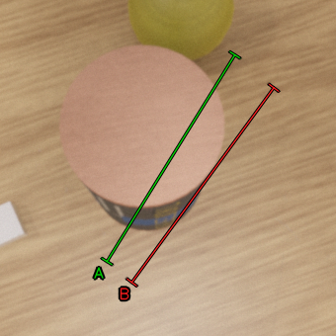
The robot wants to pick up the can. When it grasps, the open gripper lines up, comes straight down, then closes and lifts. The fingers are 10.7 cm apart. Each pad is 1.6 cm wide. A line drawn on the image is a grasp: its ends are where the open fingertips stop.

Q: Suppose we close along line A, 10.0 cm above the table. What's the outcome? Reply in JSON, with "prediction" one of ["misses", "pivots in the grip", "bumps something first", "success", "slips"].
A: {"prediction": "success"}
